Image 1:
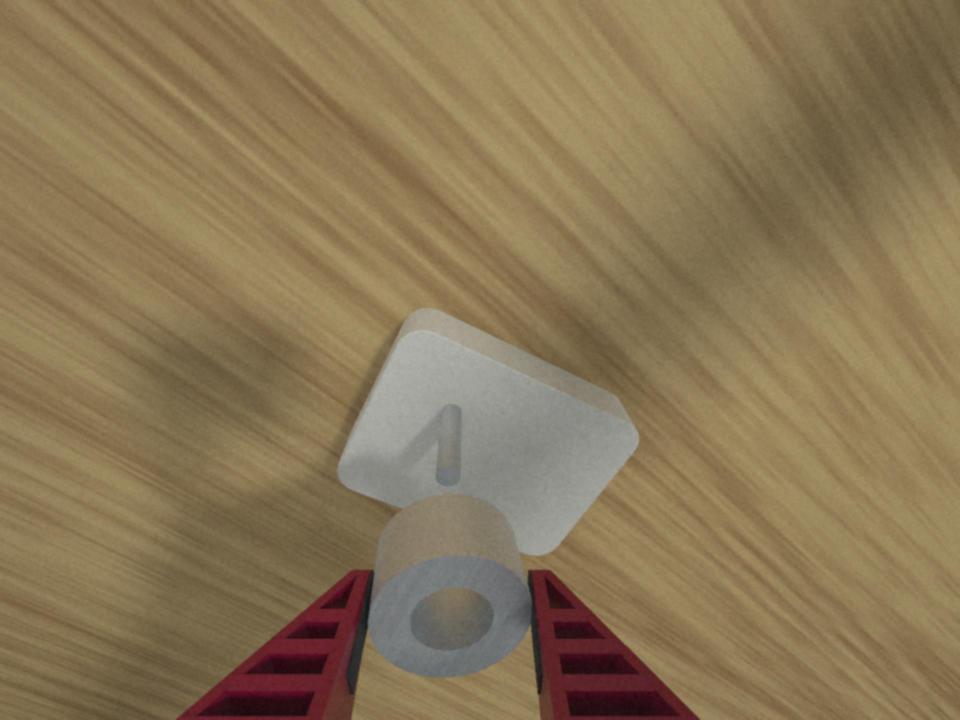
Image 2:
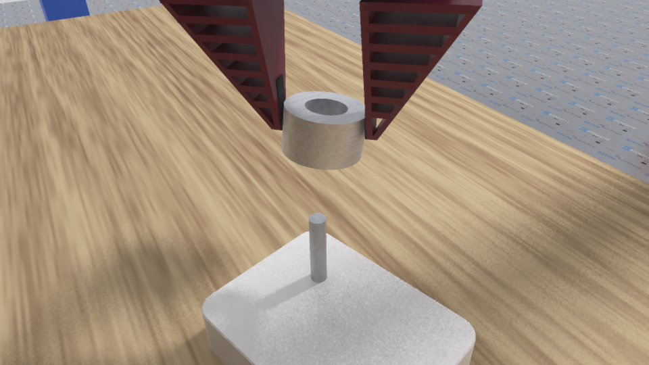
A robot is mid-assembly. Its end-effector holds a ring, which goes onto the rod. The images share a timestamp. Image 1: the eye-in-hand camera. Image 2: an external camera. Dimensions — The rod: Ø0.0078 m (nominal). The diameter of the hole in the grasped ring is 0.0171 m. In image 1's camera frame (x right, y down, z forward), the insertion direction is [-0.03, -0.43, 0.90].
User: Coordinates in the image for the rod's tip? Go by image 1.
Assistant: (448, 476)
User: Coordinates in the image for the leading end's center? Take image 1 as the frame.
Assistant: (447, 550)
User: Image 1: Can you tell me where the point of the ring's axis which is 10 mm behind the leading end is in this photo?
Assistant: (449, 583)
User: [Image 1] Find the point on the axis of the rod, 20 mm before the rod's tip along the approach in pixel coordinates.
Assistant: (445, 525)
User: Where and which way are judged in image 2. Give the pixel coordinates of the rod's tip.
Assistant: (317, 218)
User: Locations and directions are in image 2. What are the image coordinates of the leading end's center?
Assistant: (321, 150)
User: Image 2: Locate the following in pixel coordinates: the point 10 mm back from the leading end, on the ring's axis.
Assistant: (324, 128)
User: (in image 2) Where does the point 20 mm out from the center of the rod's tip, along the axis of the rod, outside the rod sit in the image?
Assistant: (316, 181)
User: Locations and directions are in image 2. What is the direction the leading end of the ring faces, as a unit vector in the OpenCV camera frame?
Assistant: [-0.10, 0.85, 0.51]
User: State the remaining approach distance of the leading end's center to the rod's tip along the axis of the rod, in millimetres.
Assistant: 32 mm
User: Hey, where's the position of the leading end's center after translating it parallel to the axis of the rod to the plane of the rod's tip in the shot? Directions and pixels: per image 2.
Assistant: (322, 212)
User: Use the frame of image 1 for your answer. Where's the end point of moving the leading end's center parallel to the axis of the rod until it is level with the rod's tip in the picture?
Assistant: (451, 464)
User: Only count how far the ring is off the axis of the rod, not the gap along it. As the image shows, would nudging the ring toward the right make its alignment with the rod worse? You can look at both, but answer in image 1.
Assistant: Yes
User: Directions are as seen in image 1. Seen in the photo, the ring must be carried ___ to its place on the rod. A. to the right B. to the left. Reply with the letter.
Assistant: B
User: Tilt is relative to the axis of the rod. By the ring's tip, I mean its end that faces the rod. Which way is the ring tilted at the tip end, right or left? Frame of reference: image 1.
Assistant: Left
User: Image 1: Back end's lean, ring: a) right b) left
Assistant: a
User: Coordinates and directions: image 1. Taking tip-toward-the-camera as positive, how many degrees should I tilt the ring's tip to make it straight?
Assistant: 6 degrees
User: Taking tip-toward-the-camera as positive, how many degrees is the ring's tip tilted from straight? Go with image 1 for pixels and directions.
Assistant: -6 degrees
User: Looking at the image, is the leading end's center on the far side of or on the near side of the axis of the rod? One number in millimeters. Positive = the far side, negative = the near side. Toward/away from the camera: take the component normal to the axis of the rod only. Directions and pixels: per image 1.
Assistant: -5
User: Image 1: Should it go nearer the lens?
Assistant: No
